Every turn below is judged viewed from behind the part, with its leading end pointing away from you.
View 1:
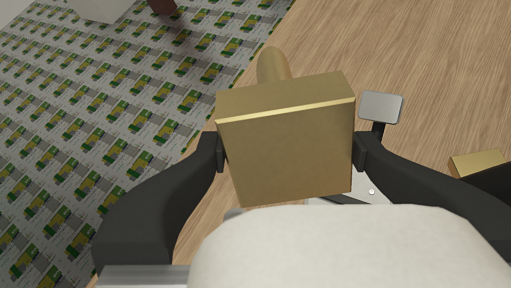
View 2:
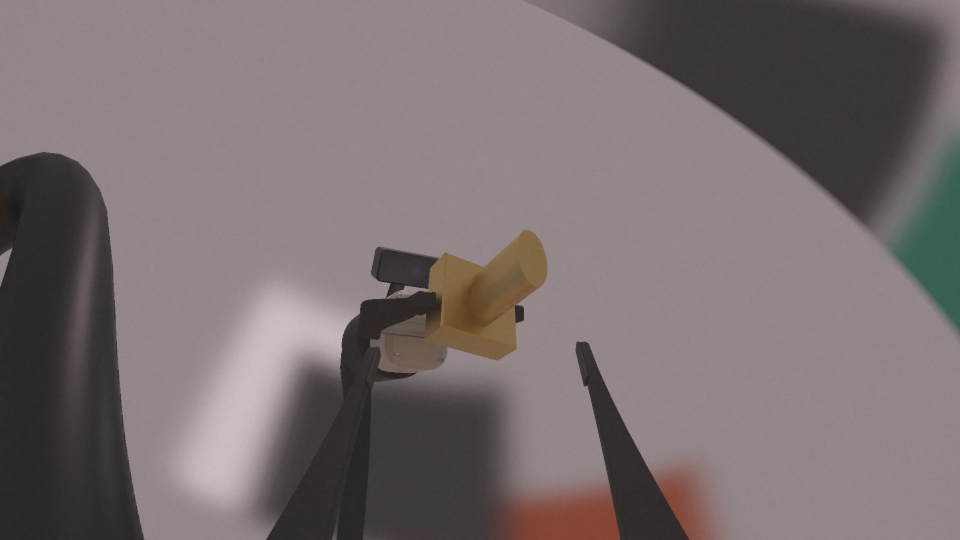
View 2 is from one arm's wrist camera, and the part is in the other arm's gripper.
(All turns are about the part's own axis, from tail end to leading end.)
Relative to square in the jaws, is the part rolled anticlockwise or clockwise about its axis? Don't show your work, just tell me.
Anticlockwise

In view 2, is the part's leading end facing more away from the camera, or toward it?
Toward
